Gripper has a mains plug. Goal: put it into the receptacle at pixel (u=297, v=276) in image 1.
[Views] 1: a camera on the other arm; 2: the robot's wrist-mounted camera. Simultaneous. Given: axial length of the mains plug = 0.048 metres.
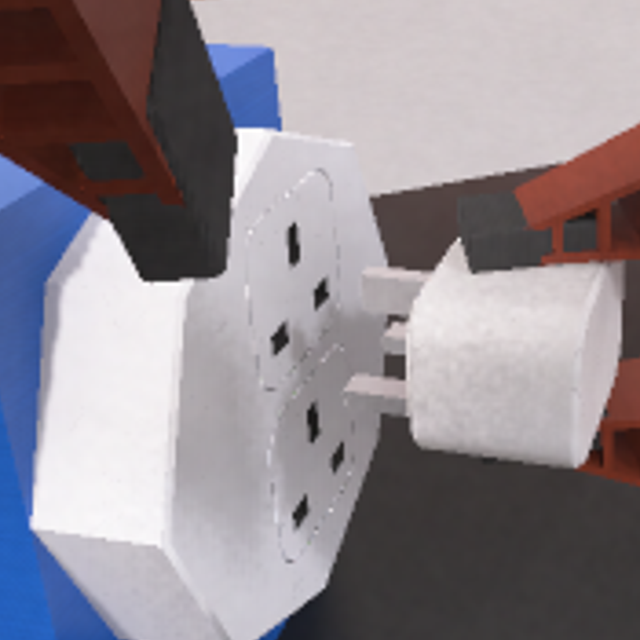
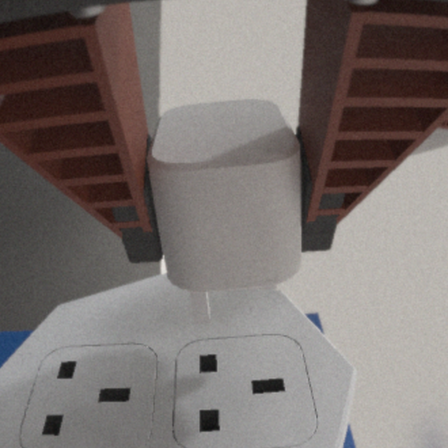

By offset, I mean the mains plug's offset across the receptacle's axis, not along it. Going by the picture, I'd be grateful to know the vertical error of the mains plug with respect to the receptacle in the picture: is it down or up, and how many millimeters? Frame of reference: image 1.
Down, 8.0 mm
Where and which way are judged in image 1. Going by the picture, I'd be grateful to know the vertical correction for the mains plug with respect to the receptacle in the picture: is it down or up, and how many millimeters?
Up, 8.0 mm
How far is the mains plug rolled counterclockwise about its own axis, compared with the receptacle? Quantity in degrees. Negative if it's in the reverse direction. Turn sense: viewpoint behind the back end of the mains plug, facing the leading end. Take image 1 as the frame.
0
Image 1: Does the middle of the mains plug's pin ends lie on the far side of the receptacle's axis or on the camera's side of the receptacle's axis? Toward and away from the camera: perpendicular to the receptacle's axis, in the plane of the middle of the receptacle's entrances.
camera's side
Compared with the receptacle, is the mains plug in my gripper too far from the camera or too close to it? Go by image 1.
It's too close to the camera.
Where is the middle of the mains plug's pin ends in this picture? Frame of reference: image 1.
[365, 321]
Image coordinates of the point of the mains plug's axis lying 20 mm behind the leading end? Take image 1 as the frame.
[461, 333]
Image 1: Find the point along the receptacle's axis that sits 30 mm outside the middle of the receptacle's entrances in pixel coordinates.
[429, 288]
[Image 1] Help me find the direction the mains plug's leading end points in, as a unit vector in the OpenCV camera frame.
[-0.98, -0.10, 0.19]
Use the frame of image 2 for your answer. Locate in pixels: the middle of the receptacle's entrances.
[241, 388]
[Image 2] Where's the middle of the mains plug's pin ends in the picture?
[235, 289]
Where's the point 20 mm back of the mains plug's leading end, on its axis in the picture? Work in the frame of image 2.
[230, 228]
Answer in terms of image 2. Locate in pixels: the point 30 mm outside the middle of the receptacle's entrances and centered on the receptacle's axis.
[236, 307]
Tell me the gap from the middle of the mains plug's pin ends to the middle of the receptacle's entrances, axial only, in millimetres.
22.5 mm
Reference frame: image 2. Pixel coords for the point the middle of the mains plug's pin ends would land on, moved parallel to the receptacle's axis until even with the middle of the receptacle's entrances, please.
[239, 346]
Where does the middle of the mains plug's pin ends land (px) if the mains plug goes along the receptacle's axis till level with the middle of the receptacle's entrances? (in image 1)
[261, 311]
